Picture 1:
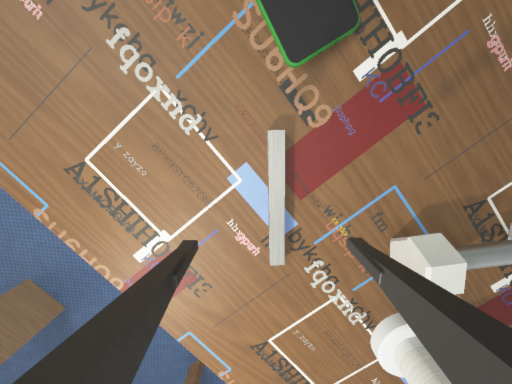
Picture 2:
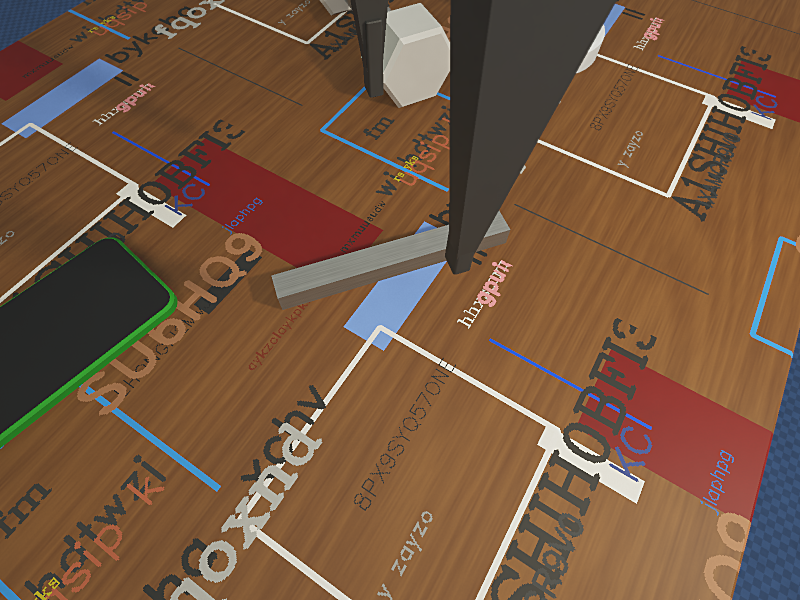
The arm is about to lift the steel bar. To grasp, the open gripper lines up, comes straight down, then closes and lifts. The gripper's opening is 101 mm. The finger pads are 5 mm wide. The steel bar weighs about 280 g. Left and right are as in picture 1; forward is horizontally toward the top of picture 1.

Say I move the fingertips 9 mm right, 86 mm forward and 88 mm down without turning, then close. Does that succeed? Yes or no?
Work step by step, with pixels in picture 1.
Open fingertips: (225, 124) and (325, 122)
Their height above the table: 8 mm
Way in: clear.
Between the pads: nothing. They close 4 mm to the side of it.
Answer: No

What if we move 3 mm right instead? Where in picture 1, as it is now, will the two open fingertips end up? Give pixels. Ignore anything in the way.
(202, 244) and (350, 242)

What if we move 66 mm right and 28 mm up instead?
(303, 269) and (487, 266)

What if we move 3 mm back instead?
(198, 248) and (345, 246)

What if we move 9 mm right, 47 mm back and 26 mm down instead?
(220, 279) and (337, 277)
